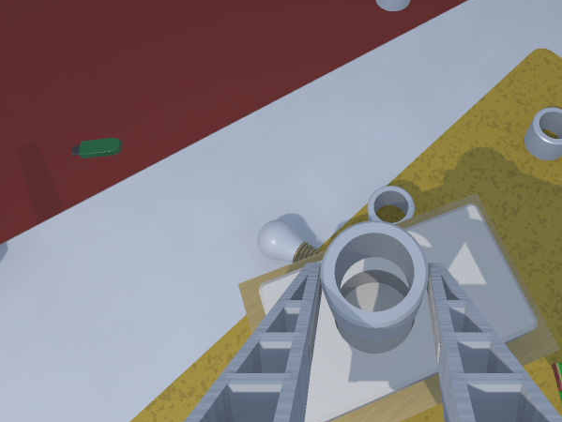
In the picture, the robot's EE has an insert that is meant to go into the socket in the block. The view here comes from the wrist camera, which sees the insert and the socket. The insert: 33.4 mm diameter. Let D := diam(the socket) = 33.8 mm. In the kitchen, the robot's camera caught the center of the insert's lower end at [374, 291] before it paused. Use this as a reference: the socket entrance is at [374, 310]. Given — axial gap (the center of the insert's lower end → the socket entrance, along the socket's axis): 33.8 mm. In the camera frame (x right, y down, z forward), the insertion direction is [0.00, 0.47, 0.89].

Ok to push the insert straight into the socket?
Yes. It's lined up and straight, so push it straight in.
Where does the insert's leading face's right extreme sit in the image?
[421, 291]
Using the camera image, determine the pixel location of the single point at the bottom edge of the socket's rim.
[374, 353]
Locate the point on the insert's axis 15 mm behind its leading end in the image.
[374, 280]
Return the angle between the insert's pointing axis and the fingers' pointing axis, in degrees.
52
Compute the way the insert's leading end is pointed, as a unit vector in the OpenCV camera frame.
[0.00, 0.46, 0.89]
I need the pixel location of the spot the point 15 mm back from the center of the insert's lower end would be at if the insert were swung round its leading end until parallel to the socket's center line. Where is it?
[374, 280]
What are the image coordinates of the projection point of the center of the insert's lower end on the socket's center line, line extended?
[374, 291]
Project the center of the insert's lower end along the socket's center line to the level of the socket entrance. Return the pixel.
[374, 309]
